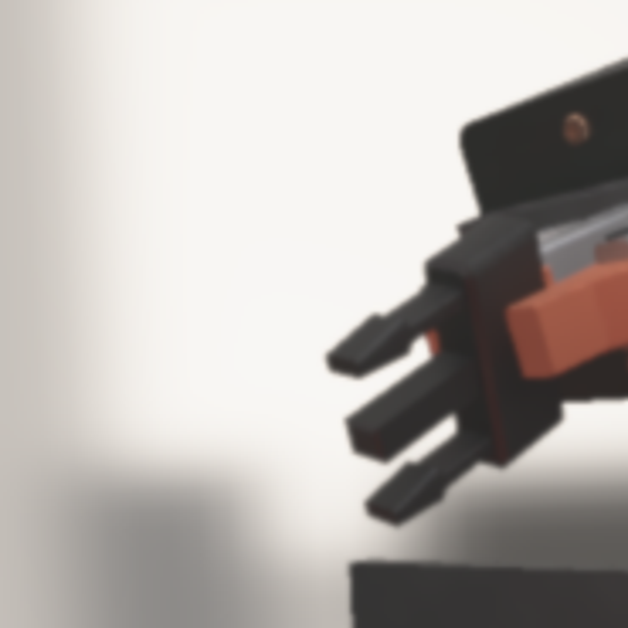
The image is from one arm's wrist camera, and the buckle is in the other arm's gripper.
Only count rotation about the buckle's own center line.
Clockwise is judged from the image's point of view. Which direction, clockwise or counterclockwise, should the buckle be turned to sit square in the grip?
Counterclockwise
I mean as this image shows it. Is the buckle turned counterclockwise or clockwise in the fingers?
Clockwise
